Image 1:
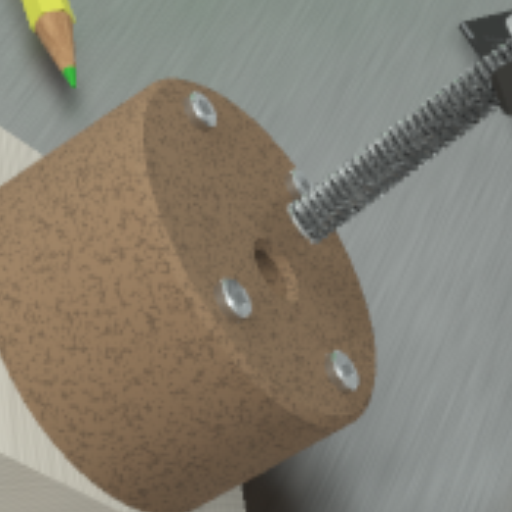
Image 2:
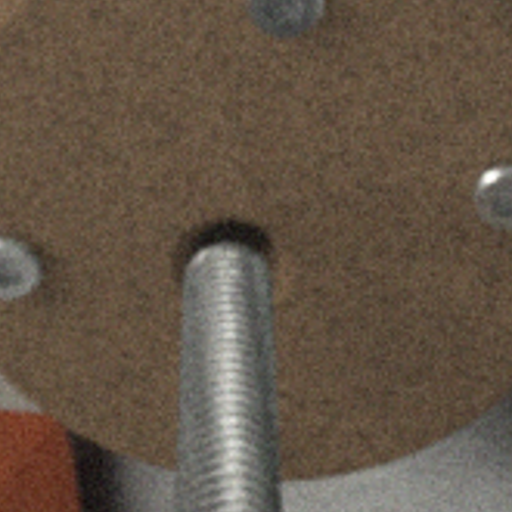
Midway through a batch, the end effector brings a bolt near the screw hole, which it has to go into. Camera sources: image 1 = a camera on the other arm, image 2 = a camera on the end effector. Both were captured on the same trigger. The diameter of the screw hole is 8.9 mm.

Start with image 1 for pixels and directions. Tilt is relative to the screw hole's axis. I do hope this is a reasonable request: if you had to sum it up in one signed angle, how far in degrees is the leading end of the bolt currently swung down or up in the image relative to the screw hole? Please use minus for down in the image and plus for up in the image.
-5°
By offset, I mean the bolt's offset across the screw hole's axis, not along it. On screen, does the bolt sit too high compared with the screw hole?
Yes
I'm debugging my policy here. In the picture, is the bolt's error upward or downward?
Upward
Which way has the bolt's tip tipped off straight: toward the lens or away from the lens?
Toward the lens, by 3°.
